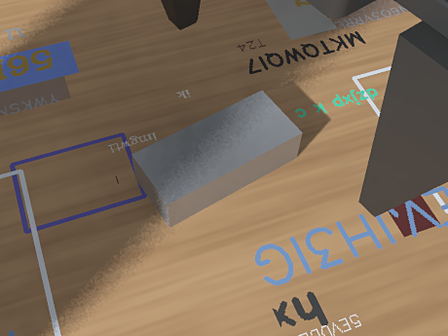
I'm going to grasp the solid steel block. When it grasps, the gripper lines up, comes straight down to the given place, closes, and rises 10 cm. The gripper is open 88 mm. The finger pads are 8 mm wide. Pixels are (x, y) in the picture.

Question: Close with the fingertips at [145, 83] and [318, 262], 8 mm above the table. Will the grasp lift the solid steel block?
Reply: Yes.
